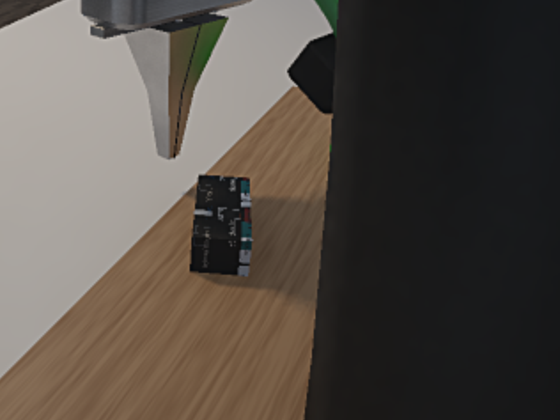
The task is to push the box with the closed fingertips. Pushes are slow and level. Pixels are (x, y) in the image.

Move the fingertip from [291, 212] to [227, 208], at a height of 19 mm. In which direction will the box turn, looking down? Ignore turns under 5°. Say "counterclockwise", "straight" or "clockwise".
counterclockwise
